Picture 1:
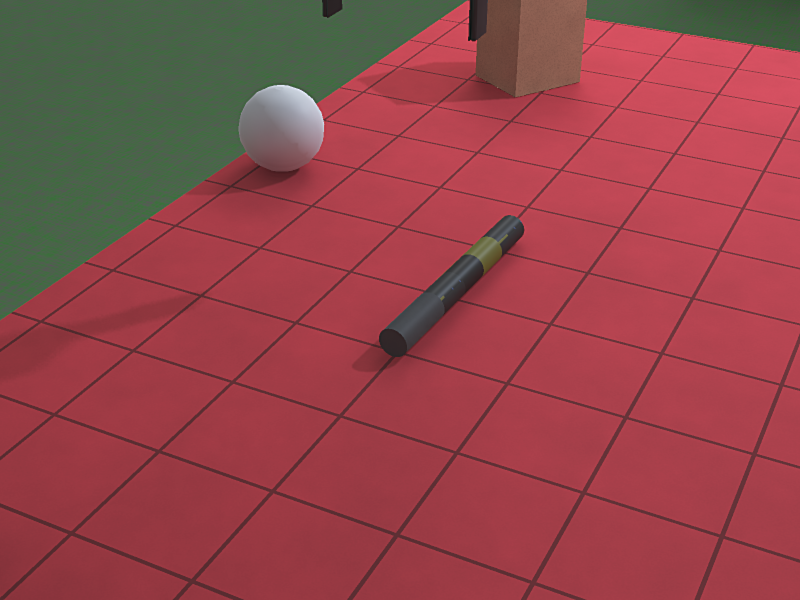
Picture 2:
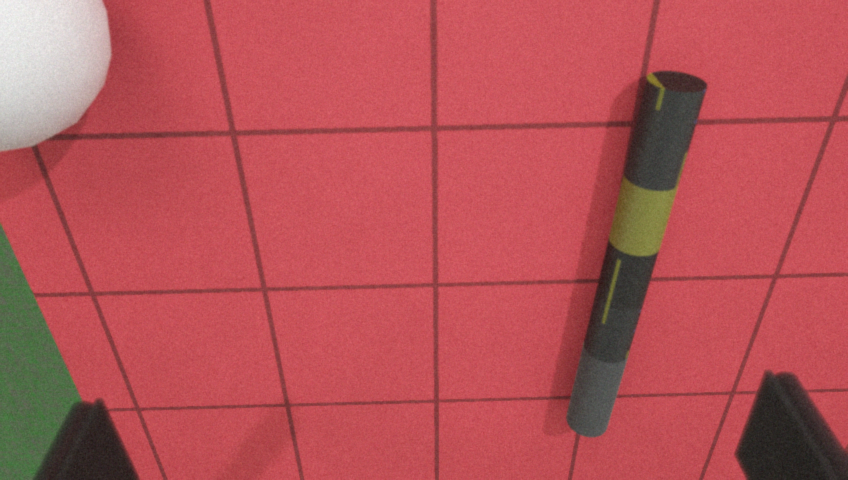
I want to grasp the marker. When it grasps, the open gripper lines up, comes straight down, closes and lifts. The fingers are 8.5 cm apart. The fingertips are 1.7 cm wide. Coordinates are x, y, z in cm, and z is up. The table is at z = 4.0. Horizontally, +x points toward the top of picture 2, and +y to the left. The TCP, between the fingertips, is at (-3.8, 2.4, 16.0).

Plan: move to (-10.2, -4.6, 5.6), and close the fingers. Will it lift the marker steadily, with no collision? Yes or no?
No

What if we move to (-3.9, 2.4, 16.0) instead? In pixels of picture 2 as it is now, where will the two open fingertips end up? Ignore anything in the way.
(119, 444) and (741, 418)

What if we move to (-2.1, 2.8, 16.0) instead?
(52, 352) and (751, 323)

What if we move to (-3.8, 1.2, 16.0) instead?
(205, 438) and (830, 412)

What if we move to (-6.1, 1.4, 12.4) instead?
(263, 365) and (687, 347)
